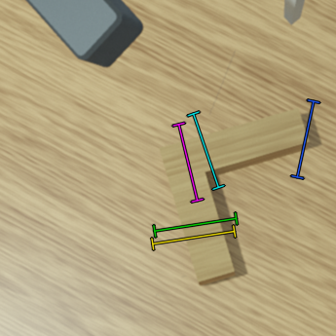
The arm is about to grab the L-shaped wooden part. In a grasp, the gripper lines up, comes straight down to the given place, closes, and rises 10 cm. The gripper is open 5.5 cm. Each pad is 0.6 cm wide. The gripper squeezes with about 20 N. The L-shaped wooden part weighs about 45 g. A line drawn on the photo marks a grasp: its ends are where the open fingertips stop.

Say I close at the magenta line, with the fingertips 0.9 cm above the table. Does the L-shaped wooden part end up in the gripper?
No.
